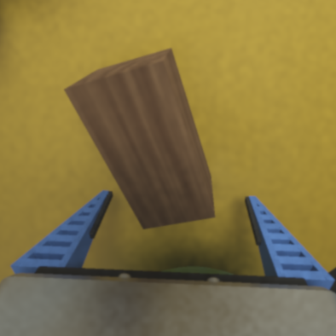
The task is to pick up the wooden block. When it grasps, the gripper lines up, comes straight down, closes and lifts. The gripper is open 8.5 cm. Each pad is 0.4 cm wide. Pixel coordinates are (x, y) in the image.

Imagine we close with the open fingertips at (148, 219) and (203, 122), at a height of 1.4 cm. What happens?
It slips out as the fingers close.
